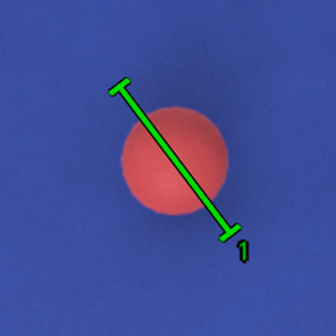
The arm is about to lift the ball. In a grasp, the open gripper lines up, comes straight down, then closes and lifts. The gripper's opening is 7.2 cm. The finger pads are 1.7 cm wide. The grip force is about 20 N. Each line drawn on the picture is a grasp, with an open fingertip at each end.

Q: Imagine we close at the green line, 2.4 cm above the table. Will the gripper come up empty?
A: No
